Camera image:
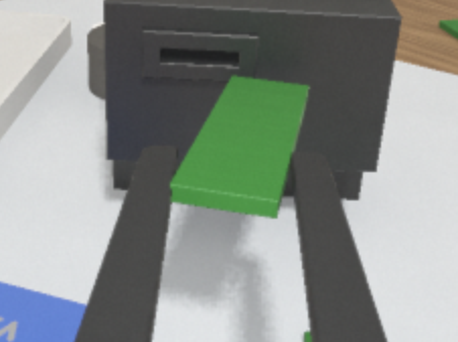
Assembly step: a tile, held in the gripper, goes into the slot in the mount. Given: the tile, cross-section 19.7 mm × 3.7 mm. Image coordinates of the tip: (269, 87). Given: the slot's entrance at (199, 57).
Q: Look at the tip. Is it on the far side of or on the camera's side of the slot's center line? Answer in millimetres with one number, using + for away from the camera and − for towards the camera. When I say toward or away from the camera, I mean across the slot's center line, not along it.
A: 6.7
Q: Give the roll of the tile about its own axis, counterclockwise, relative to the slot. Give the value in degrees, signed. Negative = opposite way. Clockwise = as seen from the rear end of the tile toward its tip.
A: 0.0
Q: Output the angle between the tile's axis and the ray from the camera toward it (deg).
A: 22.5
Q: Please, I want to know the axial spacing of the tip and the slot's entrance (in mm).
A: 3.2
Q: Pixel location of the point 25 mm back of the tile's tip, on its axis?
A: (253, 127)
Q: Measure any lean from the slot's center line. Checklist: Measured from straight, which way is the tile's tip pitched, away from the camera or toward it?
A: The tip is pitched 5.4° away from the camera.
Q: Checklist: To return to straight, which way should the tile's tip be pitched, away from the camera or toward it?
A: The tip should be pitched 5.4° toward the camera.
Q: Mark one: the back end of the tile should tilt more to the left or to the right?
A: right
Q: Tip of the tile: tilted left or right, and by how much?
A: Right by 10.9°
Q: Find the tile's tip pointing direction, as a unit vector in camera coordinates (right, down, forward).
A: [0.17, -0.31, 0.94]
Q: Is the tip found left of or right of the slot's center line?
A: Right
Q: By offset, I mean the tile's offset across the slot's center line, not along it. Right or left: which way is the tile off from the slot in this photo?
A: It's off to the right.
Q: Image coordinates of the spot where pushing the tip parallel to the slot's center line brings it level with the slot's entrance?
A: (269, 81)
